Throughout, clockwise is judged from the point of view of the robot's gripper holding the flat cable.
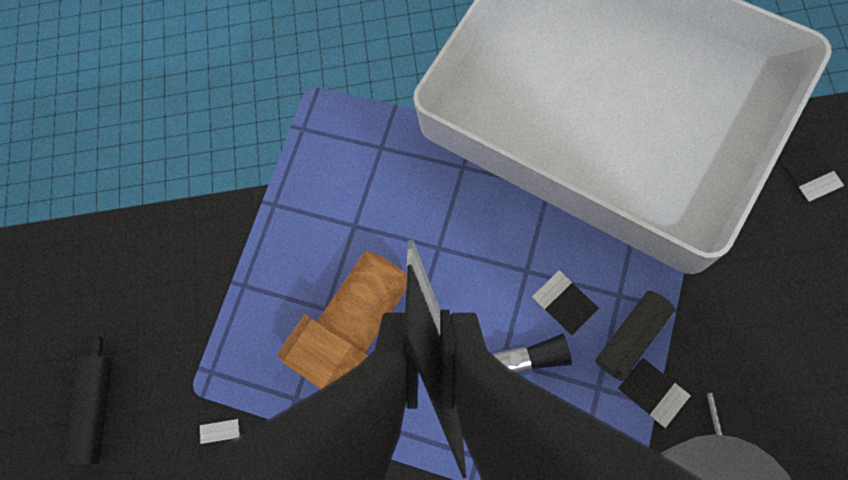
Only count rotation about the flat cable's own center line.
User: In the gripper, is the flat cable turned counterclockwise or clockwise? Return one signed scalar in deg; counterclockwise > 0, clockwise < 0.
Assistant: 19

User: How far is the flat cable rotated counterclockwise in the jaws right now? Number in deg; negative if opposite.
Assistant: 19
